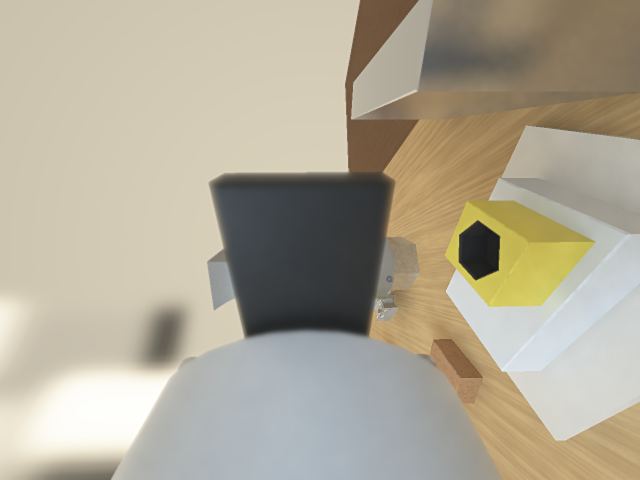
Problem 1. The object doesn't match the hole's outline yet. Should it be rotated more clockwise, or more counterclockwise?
It should be rotated more clockwise.
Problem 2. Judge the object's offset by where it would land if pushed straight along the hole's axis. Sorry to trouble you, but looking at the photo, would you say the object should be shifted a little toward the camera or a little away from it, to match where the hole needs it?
toward
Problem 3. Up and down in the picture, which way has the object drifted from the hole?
Down
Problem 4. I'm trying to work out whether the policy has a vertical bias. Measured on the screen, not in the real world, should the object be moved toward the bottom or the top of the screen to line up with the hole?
Top
